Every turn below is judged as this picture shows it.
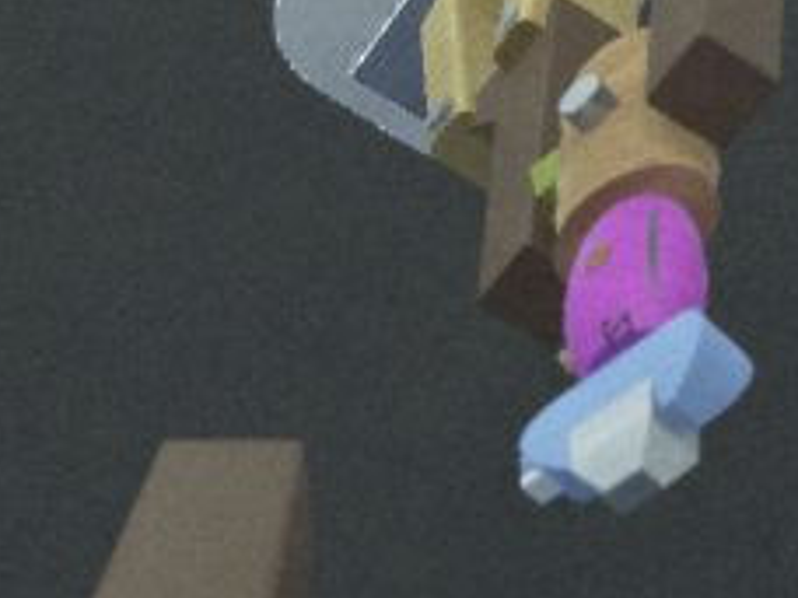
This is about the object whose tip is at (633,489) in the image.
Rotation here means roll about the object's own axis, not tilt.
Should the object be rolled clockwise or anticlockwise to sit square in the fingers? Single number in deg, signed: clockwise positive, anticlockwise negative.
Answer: -14
